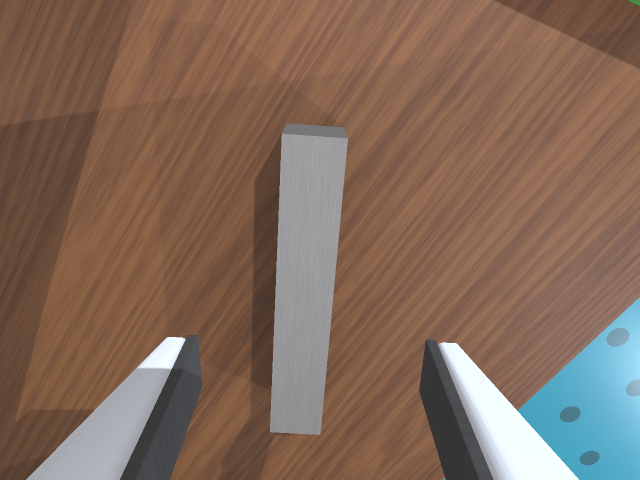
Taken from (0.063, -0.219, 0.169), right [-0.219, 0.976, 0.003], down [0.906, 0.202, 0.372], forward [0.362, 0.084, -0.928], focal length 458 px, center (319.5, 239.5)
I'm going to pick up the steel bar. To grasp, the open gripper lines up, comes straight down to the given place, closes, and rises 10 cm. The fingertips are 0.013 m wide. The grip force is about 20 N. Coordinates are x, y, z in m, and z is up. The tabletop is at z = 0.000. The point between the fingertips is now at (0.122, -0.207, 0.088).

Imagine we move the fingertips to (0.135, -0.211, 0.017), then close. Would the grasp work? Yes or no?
Yes
